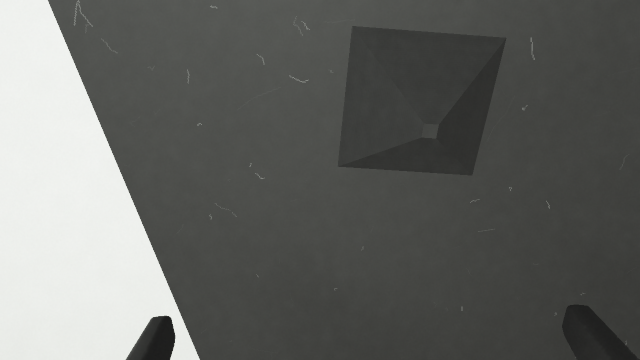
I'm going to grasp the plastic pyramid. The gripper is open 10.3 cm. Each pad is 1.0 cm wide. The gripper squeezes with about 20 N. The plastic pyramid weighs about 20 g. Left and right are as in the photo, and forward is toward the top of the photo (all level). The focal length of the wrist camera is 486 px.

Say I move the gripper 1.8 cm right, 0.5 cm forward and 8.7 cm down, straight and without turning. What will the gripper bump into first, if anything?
The table
